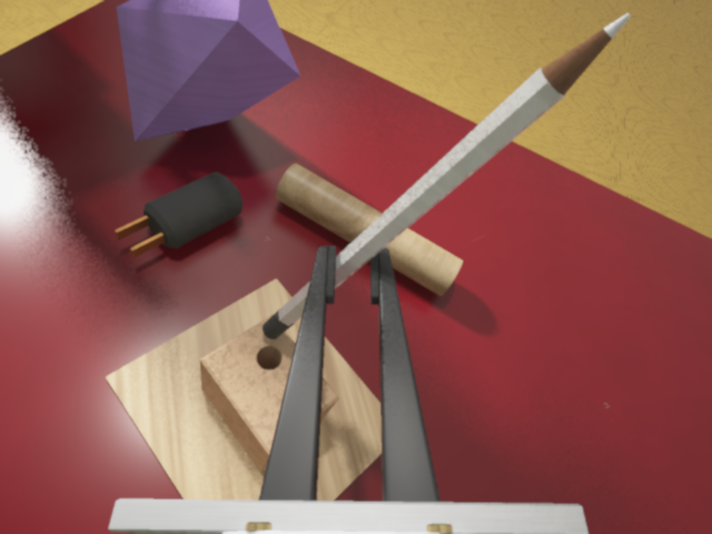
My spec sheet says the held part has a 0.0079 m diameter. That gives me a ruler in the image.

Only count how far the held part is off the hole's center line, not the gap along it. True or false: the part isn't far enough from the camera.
False

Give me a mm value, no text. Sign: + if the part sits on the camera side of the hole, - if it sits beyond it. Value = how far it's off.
-10

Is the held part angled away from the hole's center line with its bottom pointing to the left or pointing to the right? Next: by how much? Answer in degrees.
left, 19°

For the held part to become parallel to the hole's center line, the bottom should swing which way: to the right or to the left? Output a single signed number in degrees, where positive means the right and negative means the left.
19

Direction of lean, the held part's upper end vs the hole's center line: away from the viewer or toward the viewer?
away

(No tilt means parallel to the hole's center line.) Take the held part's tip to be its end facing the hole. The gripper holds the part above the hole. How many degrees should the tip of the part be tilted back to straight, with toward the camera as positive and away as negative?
-4°
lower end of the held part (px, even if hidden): (270, 330)
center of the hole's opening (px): (269, 357)
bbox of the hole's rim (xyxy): [256, 345, 282, 370]
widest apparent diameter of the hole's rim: 26 px
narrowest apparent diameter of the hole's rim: 24 px
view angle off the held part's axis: 34°
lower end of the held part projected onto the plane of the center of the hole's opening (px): (269, 333)
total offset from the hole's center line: 10 mm
